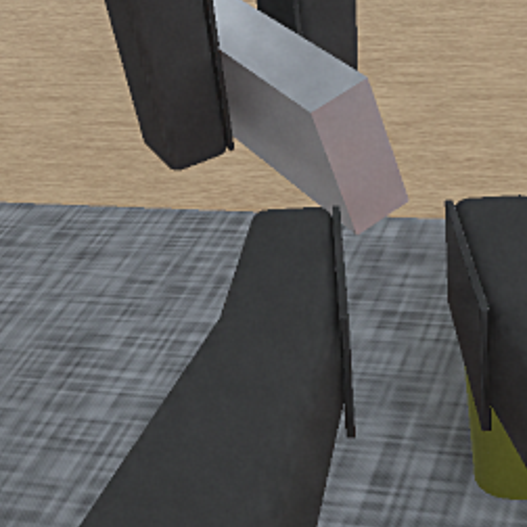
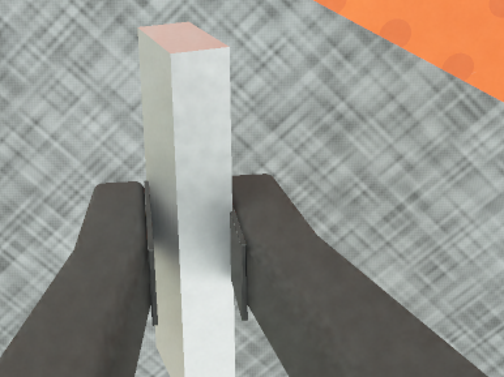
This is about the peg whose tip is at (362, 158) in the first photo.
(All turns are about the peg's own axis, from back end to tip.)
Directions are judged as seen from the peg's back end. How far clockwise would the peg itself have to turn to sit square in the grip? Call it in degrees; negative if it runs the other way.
-12.3
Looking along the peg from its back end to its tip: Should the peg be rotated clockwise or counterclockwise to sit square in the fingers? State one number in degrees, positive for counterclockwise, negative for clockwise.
+12.3
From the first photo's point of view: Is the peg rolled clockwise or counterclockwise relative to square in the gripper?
counterclockwise
